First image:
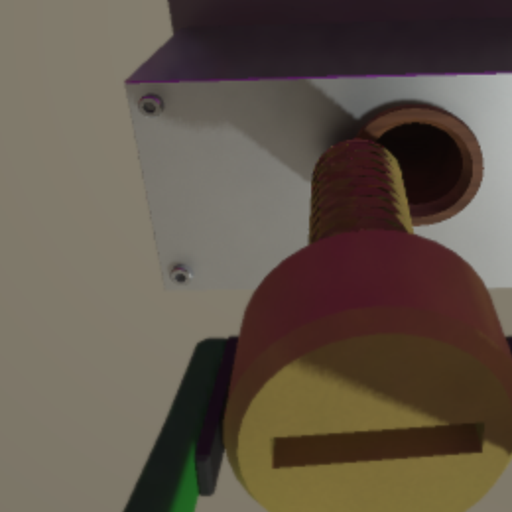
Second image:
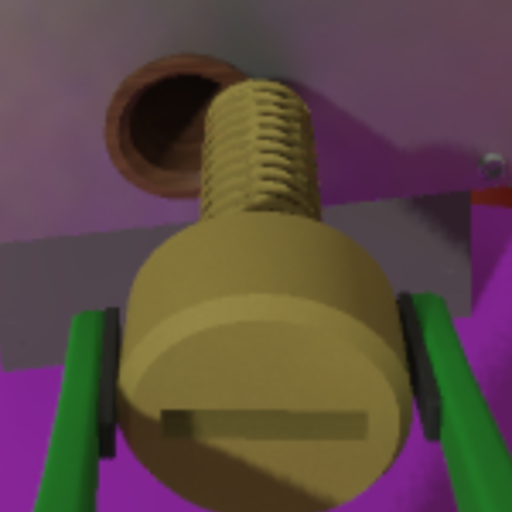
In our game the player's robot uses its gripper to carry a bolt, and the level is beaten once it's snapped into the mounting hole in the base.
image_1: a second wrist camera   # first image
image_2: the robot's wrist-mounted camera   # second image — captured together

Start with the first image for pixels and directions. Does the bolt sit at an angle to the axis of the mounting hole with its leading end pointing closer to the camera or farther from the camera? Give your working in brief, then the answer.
If it were straight, the bolt would be seen about 34° from end-on
It's seen about 32° from end-on
Its back end leans 34 - 32 = 2° closer to the camera, so its leading end points farther from the camera
Answer: farther

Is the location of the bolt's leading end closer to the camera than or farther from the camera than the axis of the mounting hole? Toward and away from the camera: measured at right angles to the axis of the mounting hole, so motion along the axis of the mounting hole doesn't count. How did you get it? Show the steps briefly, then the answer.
The first image: leading end at (356, 177), mounting hole at (415, 169)
The second image: leading end at (258, 123), mounting hole at (186, 131)
Let g be the gap along the axis, d the offset away from the first image's camera, and s the offset to the right in the first image
s ≈ -13.1 mm
In the first image it looks 1.1 mm out along the axis: 0.54 g + 0.84 d + 0.08 s = 1.1
In the second image it looks -0.1 mm out along the axis: 0.59 g - 0.81 d - 0.05 s = -0.1
Solving: g = 1.2 mm, d = 1.8 mm
Answer: farther

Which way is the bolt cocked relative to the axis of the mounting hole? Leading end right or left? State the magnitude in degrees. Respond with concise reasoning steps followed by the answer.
Leading end at (356, 177)
50 mm back along its center line: (372, 376)
If it were straight, that would be at (332, 384)
The difference has a component of 40.5 px right
At about 7.24 px/mm, that's 40.5 / 7.24 = 5.6 mm
Its back end leans asin(5.6 / 50) = 6° that way, so its leading end points left
Answer: 6 deg left
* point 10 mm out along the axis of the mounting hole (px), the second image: (189, 167)
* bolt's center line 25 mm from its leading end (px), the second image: (260, 224)
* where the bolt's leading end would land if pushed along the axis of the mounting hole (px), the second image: (257, 119)
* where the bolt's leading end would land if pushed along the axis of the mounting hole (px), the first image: (356, 173)
